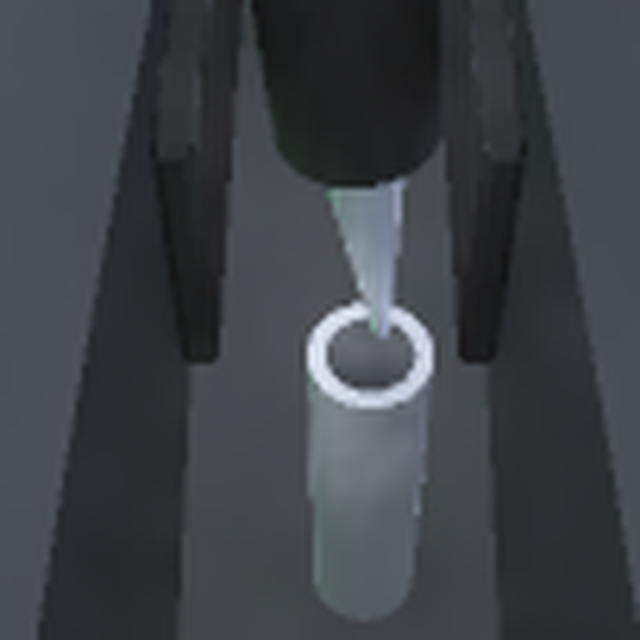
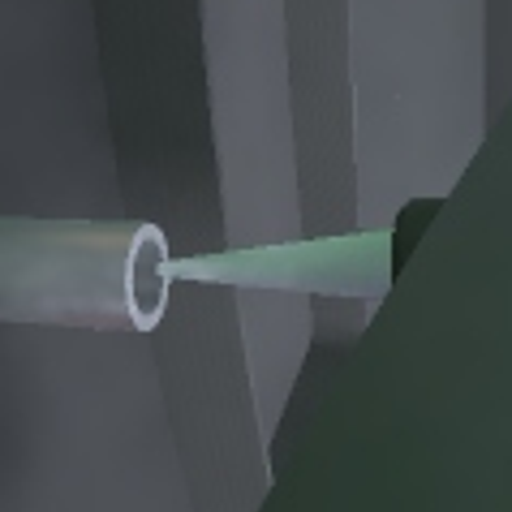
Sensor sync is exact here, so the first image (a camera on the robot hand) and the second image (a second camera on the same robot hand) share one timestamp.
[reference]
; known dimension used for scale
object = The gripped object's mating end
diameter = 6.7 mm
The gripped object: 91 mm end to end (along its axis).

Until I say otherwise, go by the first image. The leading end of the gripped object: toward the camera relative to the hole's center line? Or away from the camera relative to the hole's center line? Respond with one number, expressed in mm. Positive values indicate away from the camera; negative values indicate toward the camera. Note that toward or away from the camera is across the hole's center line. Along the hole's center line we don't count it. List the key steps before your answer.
The first image: tip at (381, 330), hole at (370, 354)
The second image: tip at (160, 269), hole at (148, 277)
Let g be the gap along the axis, d the offset away from the first image's camera, and s the offset to the right in the first image
s ≈ 0.8 mm
In the first image it looks 2.0 mm out along the axis: 0.55 g + 0.83 d = 2.0
In the second image it looks 1.1 mm out along the axis: 0.91 g + 0.32 d + 0.26 s = 1.1
Solving: g = 0.2 mm, d = 2.3 mm
Final answer: 2.3
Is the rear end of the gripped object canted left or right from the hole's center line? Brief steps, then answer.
Tip at (381, 330)
30 mm back along its center line: (354, 75)
If it were straight, that would be at (390, 73)
The difference has a component of 36.5 px left
At about 15.11 px/mm, that's 36.5 / 15.11 = 2.4 mm
Its rear end leans asin(2.4 / 30) = 5° that way, so its tip points right
Final answer: left
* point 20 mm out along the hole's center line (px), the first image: (375, 197)
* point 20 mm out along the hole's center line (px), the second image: (351, 287)
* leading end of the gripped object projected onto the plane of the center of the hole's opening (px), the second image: (158, 269)
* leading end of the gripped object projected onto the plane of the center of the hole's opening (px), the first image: (381, 332)
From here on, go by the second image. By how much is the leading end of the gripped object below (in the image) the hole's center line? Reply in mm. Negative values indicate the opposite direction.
-0.8
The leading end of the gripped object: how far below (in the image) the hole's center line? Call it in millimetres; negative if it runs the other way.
-0.8
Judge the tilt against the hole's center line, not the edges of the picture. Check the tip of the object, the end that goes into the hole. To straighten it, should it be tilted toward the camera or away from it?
Toward the camera
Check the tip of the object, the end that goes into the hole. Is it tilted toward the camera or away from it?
Away from it
